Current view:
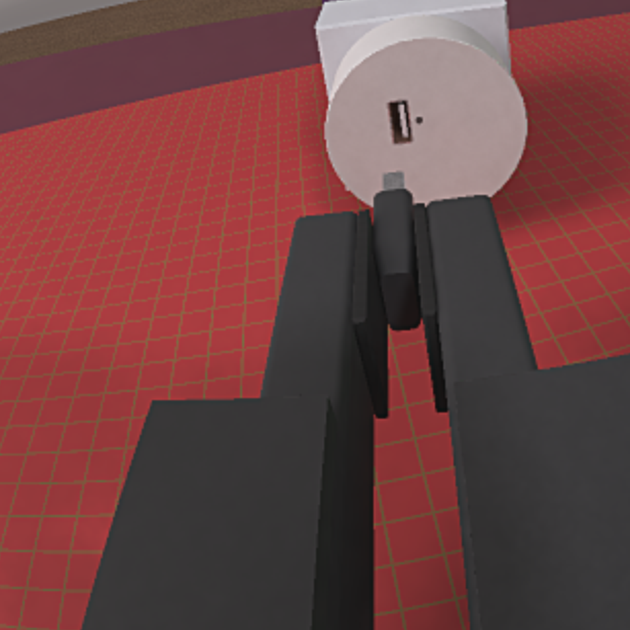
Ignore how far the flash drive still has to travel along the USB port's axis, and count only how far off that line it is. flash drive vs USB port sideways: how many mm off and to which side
1.9 mm, left
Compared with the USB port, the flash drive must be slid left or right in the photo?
Right
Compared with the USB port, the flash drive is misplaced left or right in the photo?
Left
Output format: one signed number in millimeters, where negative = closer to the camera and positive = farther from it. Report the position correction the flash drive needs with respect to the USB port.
1.0
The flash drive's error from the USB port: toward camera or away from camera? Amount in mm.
Toward camera, 1.0 mm.
